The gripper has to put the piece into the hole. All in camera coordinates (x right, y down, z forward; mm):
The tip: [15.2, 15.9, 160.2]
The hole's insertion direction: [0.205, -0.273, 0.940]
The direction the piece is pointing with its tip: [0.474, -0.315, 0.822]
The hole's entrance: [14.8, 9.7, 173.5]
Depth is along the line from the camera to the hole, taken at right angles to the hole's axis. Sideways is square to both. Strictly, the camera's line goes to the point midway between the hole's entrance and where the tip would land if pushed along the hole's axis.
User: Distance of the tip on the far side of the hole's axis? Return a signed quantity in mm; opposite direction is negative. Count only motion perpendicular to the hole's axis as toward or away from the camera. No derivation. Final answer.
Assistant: 1.2
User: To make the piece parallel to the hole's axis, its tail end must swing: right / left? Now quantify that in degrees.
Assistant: Right, 15 degrees
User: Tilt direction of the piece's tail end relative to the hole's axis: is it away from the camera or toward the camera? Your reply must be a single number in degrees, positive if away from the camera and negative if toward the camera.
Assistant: 9
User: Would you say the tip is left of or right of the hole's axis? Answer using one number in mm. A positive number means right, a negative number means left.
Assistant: 3.9
